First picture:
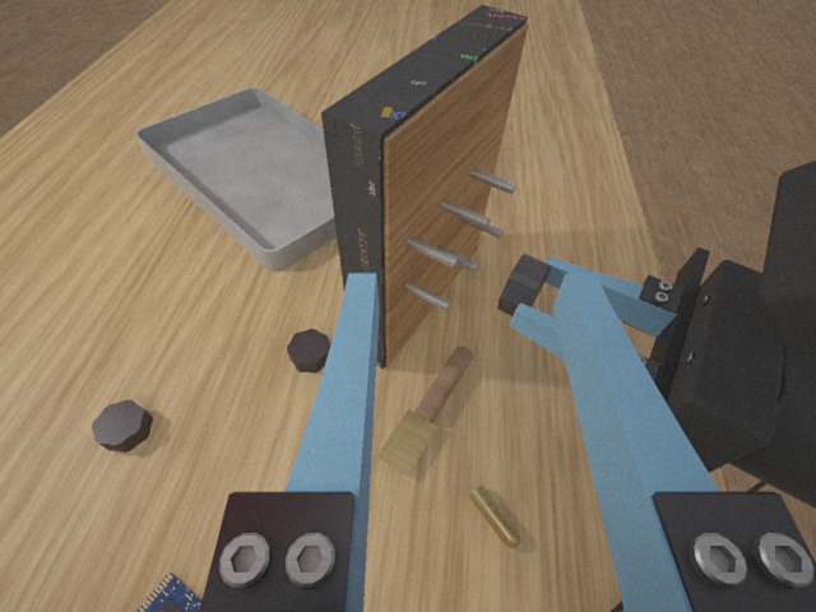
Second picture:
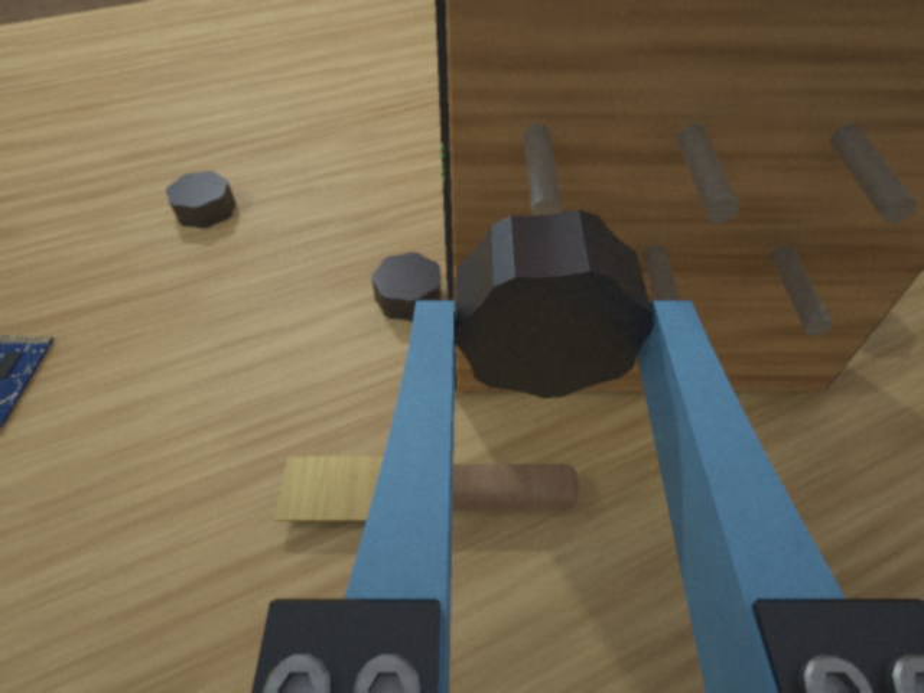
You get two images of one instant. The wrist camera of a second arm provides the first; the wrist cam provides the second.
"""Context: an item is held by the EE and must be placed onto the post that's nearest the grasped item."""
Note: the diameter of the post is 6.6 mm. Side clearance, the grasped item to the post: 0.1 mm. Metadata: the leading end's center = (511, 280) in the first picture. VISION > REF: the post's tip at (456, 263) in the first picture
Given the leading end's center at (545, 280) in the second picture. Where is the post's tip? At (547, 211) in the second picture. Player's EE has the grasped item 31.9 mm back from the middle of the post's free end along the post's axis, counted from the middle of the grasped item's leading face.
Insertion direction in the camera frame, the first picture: [-0.85, -0.45, 0.29]
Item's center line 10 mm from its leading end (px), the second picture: (550, 323)
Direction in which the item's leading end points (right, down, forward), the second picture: [0.00, -0.78, 0.63]
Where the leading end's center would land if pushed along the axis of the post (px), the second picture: (533, 171)
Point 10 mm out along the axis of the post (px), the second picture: (550, 241)
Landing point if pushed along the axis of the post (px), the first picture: (455, 254)
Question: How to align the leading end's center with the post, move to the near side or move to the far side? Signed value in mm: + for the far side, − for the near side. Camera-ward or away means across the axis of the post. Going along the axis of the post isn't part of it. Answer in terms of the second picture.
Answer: +11
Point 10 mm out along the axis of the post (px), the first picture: (472, 271)
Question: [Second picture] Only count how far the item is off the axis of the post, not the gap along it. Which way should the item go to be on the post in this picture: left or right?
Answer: right
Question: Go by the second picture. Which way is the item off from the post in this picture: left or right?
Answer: left
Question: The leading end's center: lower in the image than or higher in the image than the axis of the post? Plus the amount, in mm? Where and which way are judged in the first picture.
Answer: 4 mm higher
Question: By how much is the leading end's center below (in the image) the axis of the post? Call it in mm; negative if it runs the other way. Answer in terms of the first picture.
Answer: -4
